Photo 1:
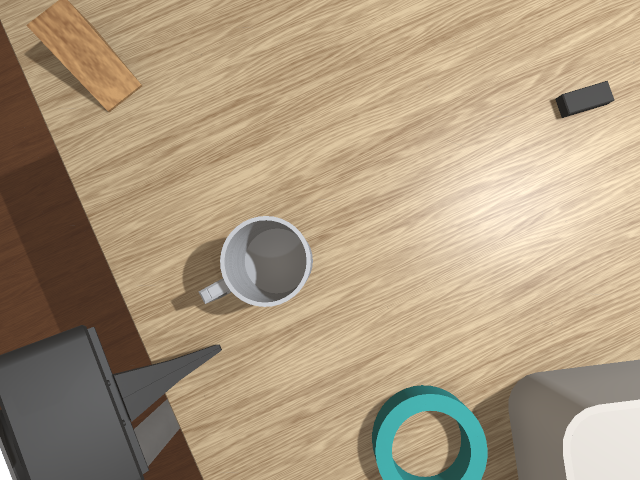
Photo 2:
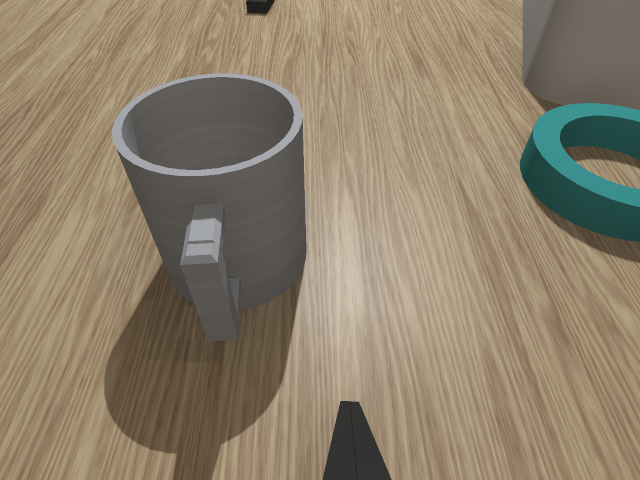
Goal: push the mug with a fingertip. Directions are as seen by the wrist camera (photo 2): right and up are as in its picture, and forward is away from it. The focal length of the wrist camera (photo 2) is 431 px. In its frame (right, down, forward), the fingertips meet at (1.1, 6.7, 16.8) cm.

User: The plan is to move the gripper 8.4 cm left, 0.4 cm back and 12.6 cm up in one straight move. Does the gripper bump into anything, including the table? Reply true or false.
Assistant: true

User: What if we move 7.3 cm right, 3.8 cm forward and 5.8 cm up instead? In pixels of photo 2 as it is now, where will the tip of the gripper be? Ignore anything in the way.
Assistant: (497, 258)

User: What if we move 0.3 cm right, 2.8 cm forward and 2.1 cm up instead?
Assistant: (352, 341)
